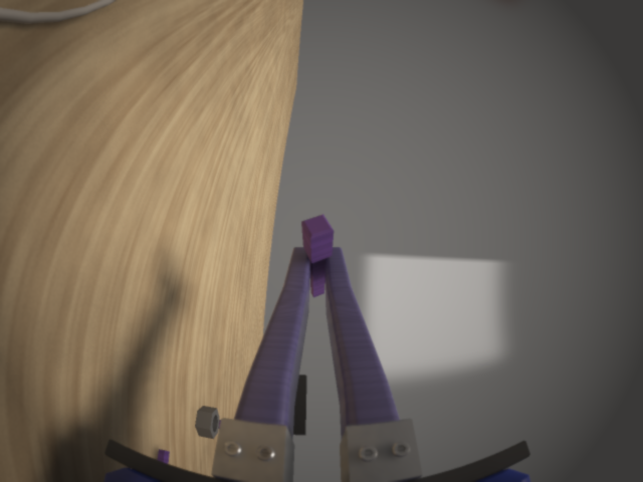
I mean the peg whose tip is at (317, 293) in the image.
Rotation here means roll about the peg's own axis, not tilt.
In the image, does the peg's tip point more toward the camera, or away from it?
Away
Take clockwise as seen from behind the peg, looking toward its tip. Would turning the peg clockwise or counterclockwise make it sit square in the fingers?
Clockwise
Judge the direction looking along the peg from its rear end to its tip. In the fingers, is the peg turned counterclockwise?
Yes
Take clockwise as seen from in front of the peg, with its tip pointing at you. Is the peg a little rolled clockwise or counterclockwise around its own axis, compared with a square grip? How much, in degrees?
24.5 degrees clockwise
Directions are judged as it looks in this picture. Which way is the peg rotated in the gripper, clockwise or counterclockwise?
Counterclockwise
